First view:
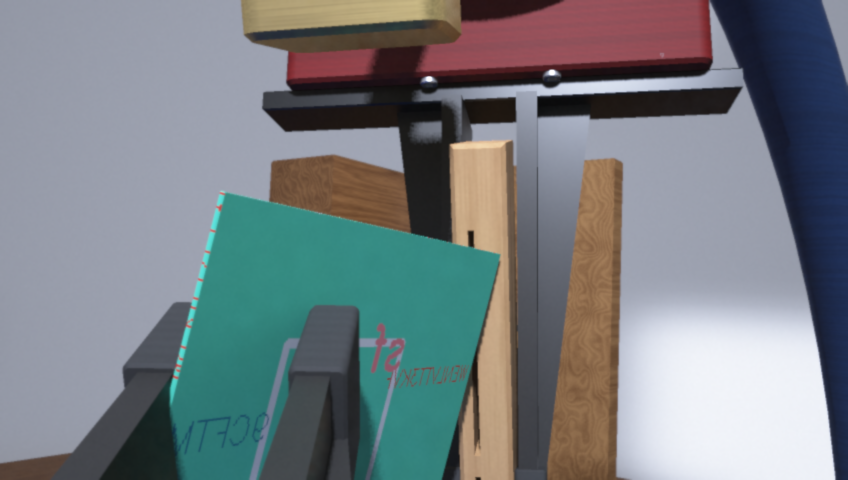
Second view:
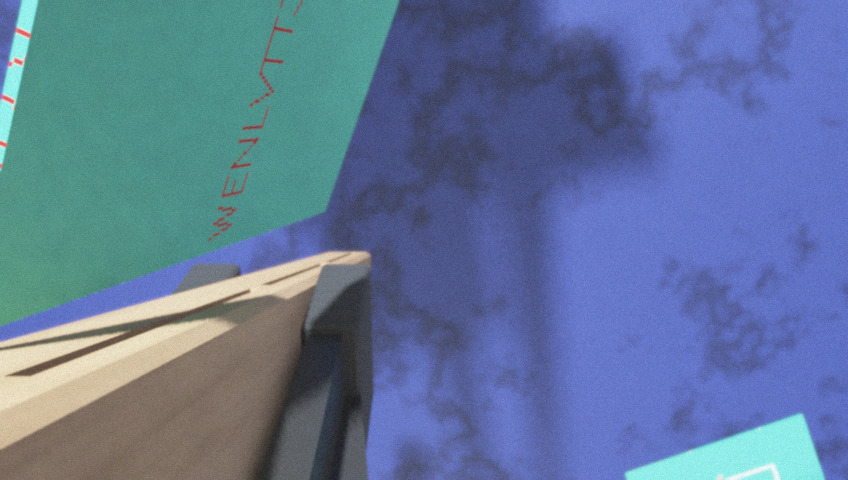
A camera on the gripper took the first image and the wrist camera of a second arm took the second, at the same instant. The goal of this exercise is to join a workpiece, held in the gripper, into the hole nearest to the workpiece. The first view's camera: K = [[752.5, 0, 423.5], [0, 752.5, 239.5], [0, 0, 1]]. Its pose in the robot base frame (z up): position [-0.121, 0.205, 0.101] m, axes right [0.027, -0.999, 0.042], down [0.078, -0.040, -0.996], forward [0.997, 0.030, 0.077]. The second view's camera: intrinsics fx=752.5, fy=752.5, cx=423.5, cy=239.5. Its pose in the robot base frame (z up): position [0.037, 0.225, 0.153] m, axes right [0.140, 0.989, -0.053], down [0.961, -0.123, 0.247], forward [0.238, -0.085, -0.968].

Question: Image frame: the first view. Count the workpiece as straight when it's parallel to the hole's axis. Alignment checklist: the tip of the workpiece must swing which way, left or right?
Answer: left
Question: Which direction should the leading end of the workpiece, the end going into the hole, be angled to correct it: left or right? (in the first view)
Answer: left
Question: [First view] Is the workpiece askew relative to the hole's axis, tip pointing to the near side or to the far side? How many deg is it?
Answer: 7 deg to the far side
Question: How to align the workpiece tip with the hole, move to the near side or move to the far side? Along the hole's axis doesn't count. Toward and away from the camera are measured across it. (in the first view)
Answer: near side
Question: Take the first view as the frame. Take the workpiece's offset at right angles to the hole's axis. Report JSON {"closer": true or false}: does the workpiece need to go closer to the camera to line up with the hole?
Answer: {"closer": true}
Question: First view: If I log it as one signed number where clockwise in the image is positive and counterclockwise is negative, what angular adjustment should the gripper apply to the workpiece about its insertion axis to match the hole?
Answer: -14°
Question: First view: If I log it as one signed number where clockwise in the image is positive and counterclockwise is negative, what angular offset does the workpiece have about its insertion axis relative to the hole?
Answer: 14°
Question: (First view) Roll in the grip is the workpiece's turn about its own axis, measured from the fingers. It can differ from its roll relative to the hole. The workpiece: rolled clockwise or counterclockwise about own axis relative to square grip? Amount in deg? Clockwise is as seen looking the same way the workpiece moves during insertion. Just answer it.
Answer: 16 deg clockwise
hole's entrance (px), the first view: (474, 345)
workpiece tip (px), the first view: (469, 368)
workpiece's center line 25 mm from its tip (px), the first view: (412, 372)
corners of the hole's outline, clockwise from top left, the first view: (467, 234), (473, 234), (480, 452), (474, 452)
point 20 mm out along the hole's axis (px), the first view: (464, 372)
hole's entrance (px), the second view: (185, 314)
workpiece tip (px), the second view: (205, 252)
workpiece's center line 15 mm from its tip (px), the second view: (251, 101)
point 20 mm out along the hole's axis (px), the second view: (184, 89)
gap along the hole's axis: 5.4 mm
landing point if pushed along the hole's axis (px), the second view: (205, 309)
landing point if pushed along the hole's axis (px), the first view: (471, 361)
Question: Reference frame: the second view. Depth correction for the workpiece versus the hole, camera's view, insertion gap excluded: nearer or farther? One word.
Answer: nearer
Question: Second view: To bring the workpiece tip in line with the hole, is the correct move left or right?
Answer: left
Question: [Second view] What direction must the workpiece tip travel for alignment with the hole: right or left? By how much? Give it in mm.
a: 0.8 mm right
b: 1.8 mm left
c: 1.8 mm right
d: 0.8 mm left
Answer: b
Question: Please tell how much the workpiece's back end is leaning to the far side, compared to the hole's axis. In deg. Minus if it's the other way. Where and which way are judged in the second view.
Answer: -21
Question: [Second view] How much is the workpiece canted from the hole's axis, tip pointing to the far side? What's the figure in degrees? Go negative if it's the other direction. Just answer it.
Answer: +21
